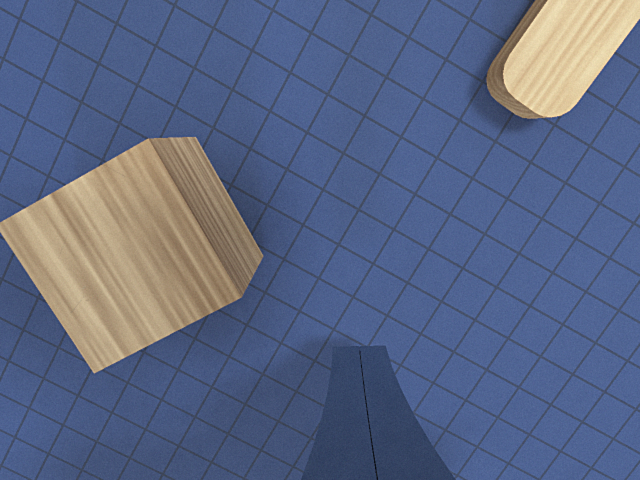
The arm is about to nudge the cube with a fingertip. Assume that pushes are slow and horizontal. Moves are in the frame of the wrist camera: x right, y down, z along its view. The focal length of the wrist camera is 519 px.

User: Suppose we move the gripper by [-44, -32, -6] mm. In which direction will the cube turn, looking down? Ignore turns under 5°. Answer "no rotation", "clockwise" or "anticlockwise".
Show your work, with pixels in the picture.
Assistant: The push goes from [359, 359] to [158, 221].
In the picture, it goes mostly left.
The center of mass is at [150, 242].
The push's line passes above the center of mass.
Pushing left, above the center of mass, turns it counterclockwise.
Answer: anticlockwise

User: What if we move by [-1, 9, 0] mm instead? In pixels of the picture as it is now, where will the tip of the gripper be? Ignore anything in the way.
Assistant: [354, 396]

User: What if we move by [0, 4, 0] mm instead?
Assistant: [359, 378]

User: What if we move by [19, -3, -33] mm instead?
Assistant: [485, 389]
